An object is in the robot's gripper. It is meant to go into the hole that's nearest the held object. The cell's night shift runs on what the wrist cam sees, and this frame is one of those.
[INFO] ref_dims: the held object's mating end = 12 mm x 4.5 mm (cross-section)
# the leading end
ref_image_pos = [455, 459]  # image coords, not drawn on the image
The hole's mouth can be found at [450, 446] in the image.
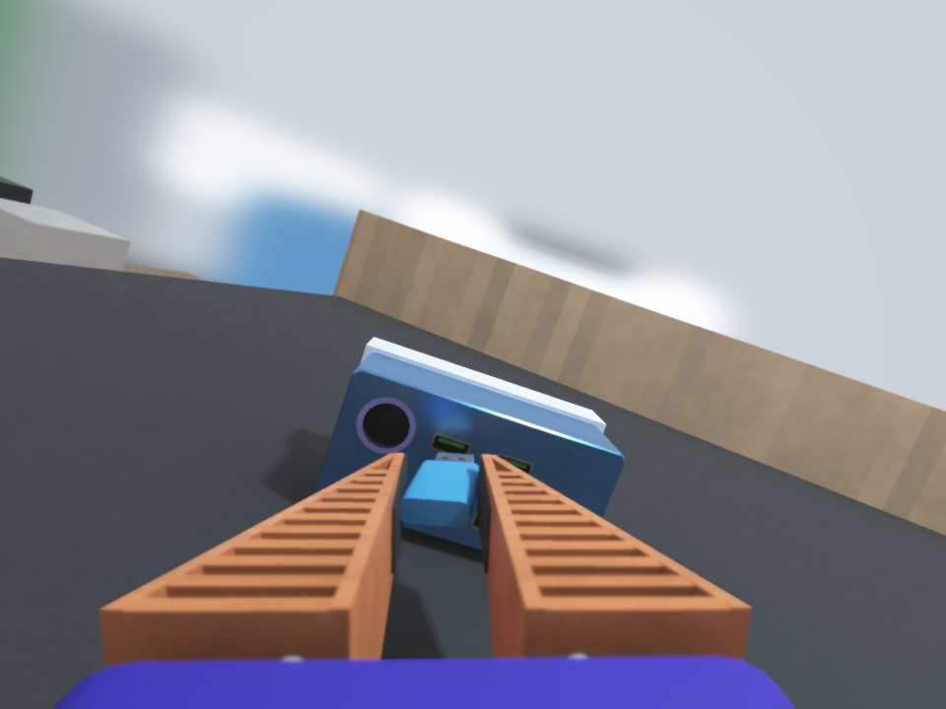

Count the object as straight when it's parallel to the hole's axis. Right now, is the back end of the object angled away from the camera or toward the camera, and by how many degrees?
Toward the camera, 3 degrees
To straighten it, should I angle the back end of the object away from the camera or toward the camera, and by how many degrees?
Away from the camera, 3 degrees
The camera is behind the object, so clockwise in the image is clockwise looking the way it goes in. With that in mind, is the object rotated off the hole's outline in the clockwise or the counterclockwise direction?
It's rotated off in the counterclockwise direction.
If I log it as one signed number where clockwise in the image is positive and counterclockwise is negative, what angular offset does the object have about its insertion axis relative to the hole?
-17°
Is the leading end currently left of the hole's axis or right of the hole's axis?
Right
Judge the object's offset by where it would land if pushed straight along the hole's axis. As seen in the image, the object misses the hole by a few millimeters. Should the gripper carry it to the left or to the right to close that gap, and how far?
To the left, 1.6 mm
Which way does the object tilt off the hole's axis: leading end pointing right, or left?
Right
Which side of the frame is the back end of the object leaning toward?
Left
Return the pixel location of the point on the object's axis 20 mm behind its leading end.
[446, 481]
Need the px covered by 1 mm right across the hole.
2.8
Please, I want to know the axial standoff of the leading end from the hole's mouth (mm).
12.9 mm
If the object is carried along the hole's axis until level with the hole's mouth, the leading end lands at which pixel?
[455, 446]
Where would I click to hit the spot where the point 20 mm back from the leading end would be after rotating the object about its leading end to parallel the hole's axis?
[456, 484]
